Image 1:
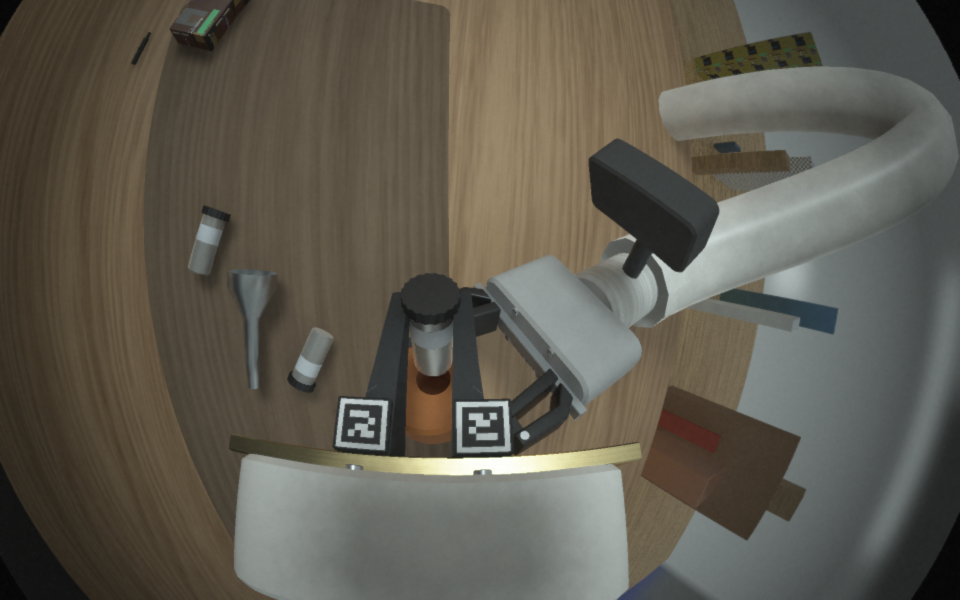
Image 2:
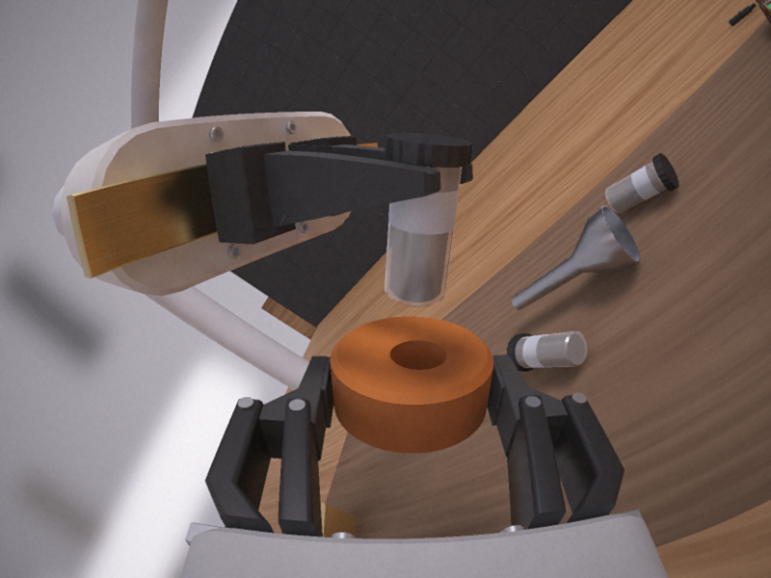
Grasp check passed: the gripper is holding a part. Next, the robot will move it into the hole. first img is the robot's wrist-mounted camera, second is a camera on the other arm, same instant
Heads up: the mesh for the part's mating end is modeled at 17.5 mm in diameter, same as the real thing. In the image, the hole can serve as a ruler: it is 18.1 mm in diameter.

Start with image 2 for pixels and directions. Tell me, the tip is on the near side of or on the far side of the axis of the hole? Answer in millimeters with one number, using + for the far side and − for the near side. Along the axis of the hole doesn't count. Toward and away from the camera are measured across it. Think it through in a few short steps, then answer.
Image 2: tip at (414, 292), hole at (418, 354)
Image 1: tip at (433, 361), hole at (433, 378)
Let g be the gap along the axis, d the offset away from image 2's camera, and s the offset to the right in image 2
s ≈ -1.7 mm
In image 2 it looks 17.5 mm out along the axis: 0.86 g + 0.51 d = 17.5
In image 1 it looks 2.1 mm across the axis (right is positive): -0.98 d - 0.18 s = 2.1
Solving: g = 21.4 mm, d = -1.8 mm
Answer: -1.8
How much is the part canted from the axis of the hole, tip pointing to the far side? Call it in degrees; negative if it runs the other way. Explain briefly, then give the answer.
If it were straight, the part would be seen about 68° from end-on
It's seen about 61° from end-on
Its tail end leans 68 - 61 = 7° to the near side, so its tip points to the far side
Answer: 7
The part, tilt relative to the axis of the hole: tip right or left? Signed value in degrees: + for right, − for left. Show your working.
Tip at (414, 292)
30 mm back along its center line: (424, 191)
If it were straight, that would be at (416, 188)
The difference has a component of 8.0 px right
At about 3.81 px/mm, that's 8.0 / 3.81 = 2.1 mm
Its tail end leans asin(2.1 / 30) = 4° that way, so its tip points left
Answer: -4
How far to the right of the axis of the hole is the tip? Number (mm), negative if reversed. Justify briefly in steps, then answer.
Tip at (414, 292), hole at (418, 354)
Gap along the axis ≈ 21.5 mm
Pushed straight in, it lands at (412, 357)
Its miss has a component of 5.6 px left
Scale that way ≈ 3.2 px/mm
Offset = 5.6 / 3.2 = 1.7 mm
Answer: -1.7
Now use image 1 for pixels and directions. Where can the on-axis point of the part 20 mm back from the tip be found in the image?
(432, 334)
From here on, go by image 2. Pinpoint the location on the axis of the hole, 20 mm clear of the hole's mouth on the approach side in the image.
(420, 295)
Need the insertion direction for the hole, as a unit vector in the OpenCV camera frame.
[0.00, 0.93, 0.37]
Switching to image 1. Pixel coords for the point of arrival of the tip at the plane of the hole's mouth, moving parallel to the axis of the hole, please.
(437, 380)
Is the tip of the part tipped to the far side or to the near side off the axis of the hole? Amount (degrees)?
5° to the near side
